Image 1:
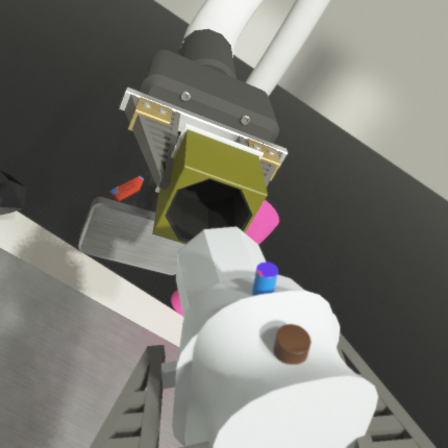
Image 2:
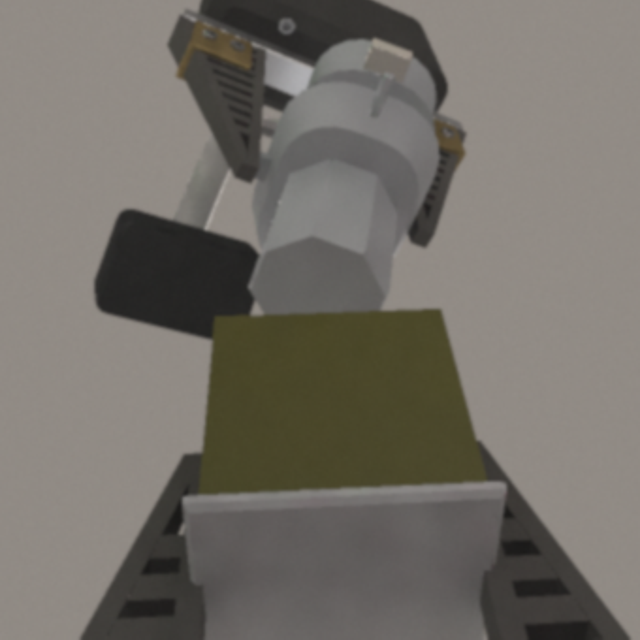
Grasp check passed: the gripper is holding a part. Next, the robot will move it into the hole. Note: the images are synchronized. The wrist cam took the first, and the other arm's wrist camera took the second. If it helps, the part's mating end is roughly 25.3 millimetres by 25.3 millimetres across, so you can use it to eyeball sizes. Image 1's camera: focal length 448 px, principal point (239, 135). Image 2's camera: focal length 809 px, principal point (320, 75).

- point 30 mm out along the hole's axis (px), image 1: (209, 273)
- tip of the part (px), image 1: (216, 258)
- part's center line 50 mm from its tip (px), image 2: (346, 165)
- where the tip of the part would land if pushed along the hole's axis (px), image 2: (326, 418)
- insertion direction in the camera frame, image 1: [-0.07, -0.45, 0.89]
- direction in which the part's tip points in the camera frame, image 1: [-0.27, -0.47, 0.84]
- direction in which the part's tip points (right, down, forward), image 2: [-0.14, 0.38, -0.91]
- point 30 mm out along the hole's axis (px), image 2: (317, 267)
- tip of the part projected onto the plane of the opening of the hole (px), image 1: (214, 203)
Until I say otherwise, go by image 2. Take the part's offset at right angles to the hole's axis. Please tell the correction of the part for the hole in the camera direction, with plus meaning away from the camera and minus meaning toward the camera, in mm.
-5.5 mm
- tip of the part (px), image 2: (317, 293)
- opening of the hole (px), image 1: (209, 215)
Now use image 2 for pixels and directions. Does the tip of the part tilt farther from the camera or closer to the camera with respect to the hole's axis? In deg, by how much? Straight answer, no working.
closer, 4°
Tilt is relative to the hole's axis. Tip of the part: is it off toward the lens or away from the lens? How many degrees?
Toward the lens, 4°
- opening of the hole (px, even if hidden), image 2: (327, 392)
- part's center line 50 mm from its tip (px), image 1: (267, 417)
